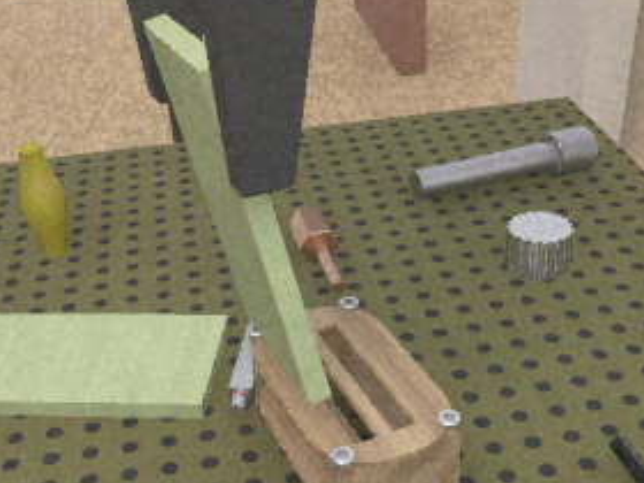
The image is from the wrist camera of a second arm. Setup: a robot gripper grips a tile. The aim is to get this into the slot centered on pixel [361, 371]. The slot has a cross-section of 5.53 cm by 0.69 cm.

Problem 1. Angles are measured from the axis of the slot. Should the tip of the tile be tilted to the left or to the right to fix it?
The tip should be tilted to the left.
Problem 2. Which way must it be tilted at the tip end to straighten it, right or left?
left
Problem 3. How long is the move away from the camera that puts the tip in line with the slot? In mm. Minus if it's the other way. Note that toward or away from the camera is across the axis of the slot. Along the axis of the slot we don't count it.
1
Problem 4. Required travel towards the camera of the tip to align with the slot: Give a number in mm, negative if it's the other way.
-1
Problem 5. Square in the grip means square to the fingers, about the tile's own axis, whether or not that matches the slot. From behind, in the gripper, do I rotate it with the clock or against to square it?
against
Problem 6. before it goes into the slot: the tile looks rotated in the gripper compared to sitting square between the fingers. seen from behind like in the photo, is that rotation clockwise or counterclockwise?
clockwise
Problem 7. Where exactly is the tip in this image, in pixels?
[286, 352]
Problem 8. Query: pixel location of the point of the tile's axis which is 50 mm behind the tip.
[237, 209]
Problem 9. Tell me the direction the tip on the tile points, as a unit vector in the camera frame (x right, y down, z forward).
[0.25, 0.79, 0.56]
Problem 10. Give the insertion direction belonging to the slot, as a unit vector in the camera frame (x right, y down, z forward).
[0.06, 0.82, 0.57]
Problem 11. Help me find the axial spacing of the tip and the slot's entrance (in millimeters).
10 mm
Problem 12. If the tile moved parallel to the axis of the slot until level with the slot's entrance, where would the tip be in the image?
[289, 378]
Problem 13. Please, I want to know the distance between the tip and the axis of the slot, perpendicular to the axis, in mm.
22 mm
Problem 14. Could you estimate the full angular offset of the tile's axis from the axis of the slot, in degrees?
11°
